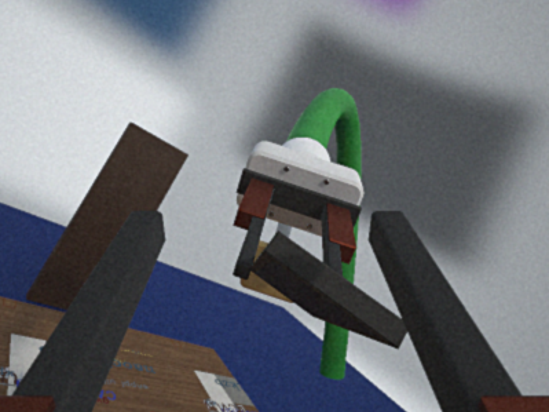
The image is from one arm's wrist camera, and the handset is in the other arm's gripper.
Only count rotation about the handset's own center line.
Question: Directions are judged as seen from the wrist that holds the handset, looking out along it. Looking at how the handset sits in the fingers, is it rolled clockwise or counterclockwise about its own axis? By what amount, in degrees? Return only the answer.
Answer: Counterclockwise, 17°
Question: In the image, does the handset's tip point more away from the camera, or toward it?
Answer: Toward
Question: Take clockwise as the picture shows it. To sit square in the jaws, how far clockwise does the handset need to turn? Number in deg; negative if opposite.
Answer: -17
